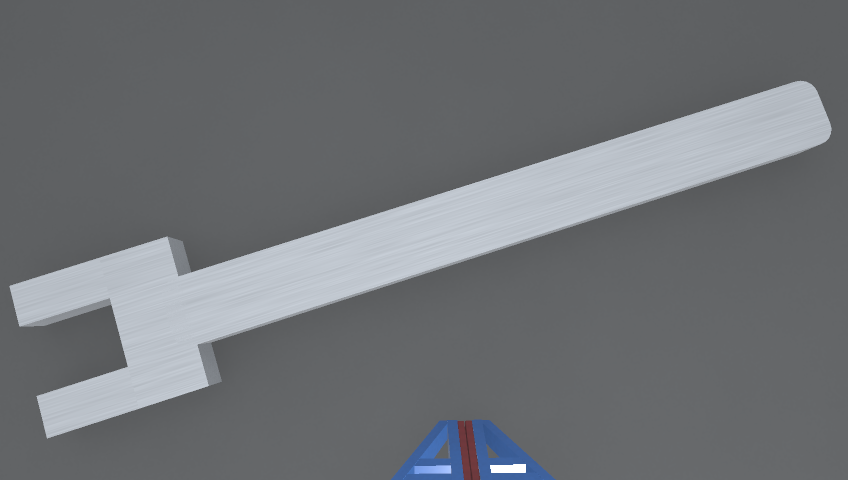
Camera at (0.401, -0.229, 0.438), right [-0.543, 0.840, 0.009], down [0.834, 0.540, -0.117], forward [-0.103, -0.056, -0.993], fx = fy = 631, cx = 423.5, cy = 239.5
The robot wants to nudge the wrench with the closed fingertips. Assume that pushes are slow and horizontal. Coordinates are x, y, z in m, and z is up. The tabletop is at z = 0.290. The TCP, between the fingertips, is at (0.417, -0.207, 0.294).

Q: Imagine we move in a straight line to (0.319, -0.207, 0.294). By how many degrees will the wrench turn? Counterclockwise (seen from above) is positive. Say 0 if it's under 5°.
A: 14
